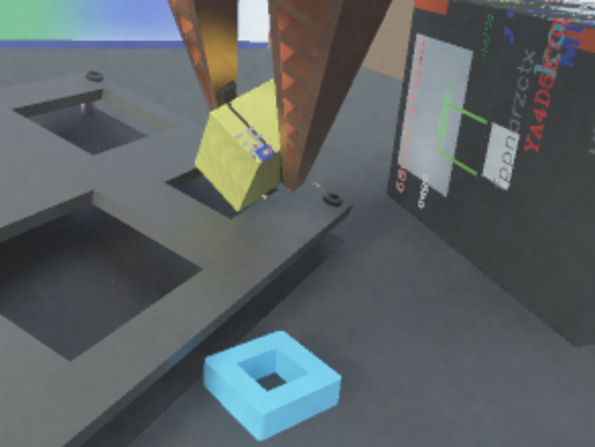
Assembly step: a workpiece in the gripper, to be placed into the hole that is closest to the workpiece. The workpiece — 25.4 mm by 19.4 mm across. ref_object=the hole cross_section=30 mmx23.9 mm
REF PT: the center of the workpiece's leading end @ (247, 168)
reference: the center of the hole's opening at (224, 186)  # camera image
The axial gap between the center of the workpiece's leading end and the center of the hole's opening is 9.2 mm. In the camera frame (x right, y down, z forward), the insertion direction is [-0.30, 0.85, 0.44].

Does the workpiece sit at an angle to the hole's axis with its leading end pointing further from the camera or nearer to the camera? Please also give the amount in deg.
28° further

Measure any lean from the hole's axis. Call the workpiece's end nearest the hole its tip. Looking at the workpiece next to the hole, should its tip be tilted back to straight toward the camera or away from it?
Its tip should be tilted back toward the camera.

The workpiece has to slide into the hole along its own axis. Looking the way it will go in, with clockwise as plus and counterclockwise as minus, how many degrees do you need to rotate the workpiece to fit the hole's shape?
-9°

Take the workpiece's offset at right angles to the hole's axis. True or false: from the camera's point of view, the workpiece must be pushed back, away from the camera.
True

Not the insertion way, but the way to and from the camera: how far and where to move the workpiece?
2 mm farther from the camera

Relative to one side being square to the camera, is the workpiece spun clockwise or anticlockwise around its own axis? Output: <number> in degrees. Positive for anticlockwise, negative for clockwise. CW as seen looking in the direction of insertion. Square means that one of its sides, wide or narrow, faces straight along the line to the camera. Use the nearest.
-29

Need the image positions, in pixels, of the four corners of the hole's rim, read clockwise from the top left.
(163, 182), (218, 157), (279, 189), (230, 219)

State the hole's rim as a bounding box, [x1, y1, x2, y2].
[163, 157, 279, 219]

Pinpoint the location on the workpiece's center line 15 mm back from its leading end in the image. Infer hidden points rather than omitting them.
(260, 139)

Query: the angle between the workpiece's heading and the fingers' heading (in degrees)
15

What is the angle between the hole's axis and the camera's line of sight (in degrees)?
63

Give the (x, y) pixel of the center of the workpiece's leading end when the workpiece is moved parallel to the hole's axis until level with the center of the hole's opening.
(239, 194)

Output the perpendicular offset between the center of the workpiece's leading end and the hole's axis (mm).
6
